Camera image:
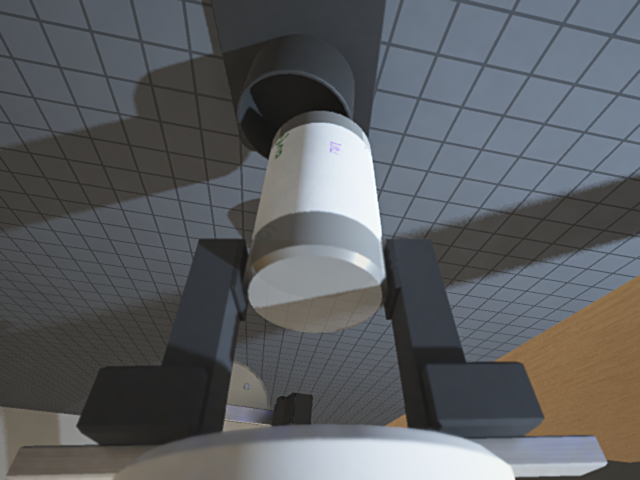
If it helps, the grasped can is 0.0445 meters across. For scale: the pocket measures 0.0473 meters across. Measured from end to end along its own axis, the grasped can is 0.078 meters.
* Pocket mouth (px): (294, 125)
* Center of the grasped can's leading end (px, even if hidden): (321, 154)
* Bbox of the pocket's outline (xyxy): [239, 73, 348, 167]
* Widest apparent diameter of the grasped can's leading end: 90 px
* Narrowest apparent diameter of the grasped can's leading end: 76 px
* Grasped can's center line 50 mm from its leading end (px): (317, 233)
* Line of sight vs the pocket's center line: 38 deg
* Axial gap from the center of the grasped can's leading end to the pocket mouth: 0.0030 m
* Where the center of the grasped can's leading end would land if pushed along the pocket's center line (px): (321, 150)
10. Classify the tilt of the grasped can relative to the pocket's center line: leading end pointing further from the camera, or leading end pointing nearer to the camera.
Further
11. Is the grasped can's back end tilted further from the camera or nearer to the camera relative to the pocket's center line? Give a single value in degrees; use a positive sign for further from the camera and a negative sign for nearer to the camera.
-8
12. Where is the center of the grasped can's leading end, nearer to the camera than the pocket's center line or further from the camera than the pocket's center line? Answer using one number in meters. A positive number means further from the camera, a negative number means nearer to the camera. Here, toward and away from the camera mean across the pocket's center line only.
0.0103
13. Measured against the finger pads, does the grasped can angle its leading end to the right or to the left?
Right
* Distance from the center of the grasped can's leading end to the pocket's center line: 0.0172 m
